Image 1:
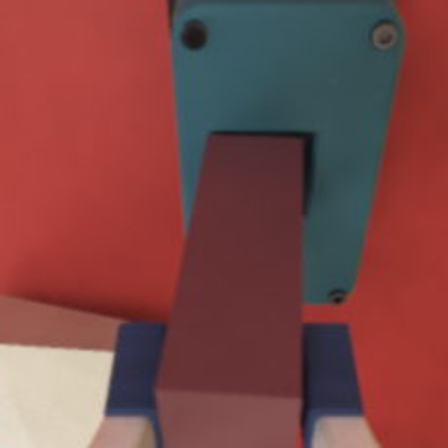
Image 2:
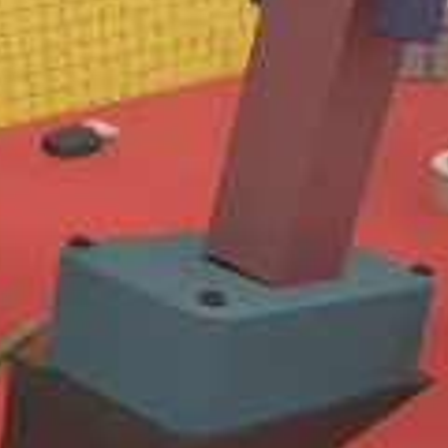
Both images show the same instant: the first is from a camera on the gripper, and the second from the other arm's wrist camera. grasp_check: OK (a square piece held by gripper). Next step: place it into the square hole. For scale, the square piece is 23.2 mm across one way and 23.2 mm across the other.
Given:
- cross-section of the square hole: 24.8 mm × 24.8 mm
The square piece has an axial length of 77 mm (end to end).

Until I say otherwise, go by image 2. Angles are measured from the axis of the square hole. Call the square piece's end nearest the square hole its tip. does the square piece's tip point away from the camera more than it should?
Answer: yes
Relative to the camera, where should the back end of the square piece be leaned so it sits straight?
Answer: Away from the camera
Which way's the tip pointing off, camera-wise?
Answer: Away from the camera.
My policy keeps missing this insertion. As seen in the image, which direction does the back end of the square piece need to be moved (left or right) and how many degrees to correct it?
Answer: Left, 3 degrees
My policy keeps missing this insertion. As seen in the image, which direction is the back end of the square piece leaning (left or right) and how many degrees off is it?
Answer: Right, 3 degrees
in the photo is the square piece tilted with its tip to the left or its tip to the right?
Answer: left
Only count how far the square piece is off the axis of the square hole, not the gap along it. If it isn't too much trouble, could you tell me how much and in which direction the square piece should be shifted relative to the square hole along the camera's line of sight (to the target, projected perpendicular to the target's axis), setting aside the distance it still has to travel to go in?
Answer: 2.3 mm away from the camera
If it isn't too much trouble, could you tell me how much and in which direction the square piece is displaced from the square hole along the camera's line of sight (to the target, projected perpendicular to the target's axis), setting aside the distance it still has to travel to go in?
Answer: 2.3 mm toward the camera
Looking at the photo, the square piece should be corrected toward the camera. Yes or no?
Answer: No
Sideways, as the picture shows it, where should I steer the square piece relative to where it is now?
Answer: Further left
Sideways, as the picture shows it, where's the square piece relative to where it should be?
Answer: Too far right
